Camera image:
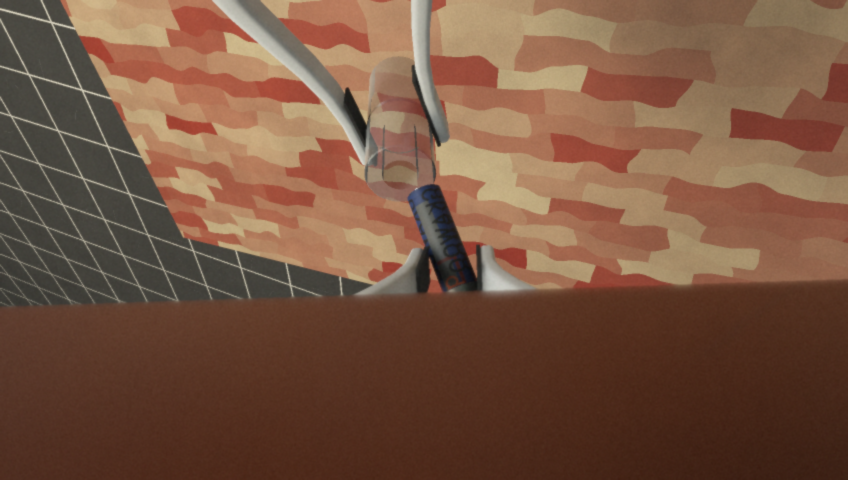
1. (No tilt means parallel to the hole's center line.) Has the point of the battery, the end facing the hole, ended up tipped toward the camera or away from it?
Toward the camera
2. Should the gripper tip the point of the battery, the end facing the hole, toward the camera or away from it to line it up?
Away from it
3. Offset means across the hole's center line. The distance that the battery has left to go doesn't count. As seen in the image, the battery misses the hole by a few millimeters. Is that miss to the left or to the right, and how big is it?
To the right, 7 mm
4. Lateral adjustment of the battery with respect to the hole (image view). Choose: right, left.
Left
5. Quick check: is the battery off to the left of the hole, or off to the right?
It's off to the right.
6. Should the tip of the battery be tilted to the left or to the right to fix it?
The tip should be tilted to the right.
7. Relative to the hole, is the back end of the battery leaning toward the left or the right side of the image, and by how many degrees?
Toward the right side, 17 degrees
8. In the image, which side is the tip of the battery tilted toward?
Left
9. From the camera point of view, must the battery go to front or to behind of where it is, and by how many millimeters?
To front, 2 mm
